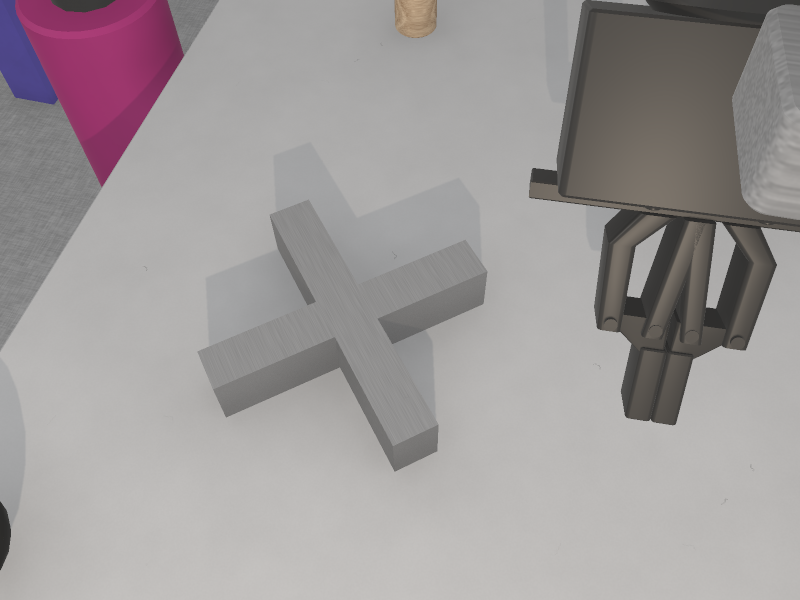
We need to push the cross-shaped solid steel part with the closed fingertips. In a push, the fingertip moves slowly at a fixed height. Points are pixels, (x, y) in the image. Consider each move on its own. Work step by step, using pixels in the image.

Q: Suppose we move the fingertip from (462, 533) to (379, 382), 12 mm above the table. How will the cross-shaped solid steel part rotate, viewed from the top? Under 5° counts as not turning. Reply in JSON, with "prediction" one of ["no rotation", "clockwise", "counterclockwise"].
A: Center of mass: (348, 326)
The line of the push goes through the center of mass.
That leaves almost no lever to turn it.
Answer: {"prediction": "no rotation"}

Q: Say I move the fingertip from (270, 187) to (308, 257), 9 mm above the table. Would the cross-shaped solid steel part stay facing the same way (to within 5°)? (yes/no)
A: Center of mass: (348, 326)
The line of the push goes through the center of mass.
That leaves almost no lever to turn it.
Answer: yes
